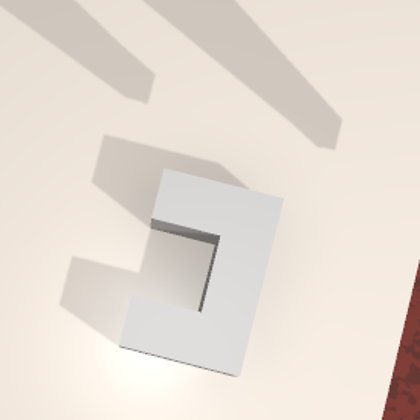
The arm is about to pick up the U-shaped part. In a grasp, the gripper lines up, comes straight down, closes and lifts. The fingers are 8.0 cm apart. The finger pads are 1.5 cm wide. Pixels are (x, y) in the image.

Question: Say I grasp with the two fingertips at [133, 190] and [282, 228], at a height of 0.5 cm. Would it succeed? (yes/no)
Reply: yes
